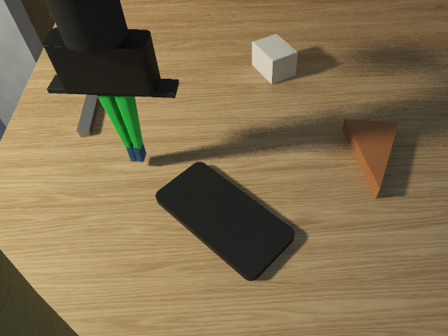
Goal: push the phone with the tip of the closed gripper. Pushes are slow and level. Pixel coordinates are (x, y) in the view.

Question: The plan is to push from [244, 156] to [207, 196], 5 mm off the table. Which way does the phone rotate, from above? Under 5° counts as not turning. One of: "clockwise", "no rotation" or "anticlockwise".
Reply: anticlockwise
